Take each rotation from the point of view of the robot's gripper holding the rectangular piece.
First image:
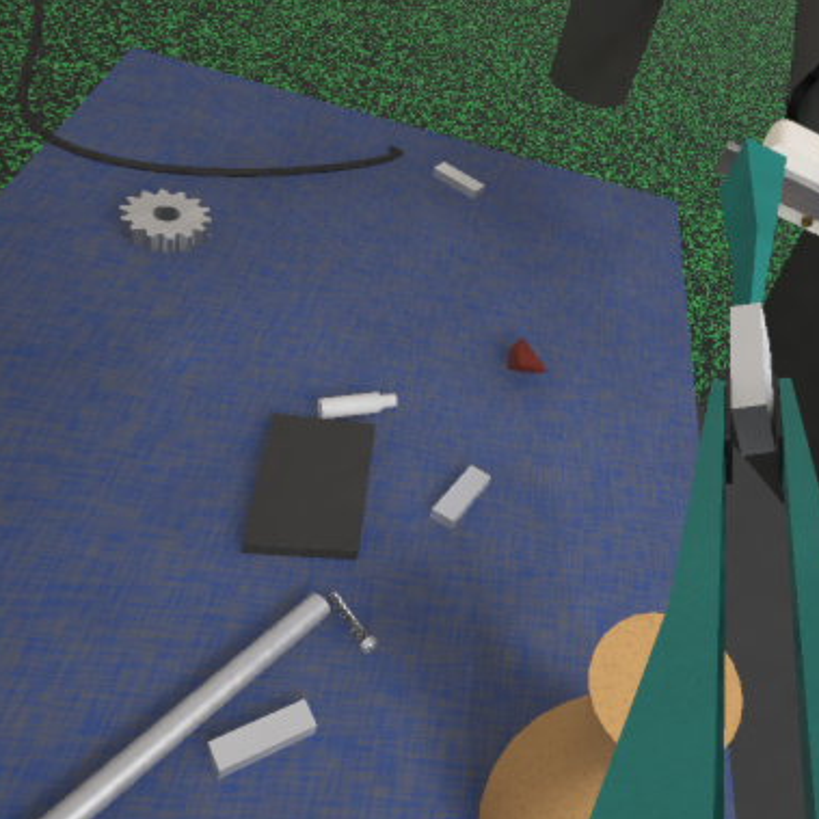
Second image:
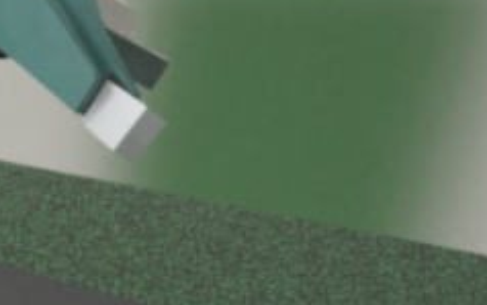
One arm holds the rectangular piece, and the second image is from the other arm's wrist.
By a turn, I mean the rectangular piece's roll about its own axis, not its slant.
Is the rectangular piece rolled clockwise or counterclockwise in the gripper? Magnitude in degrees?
8° counterclockwise
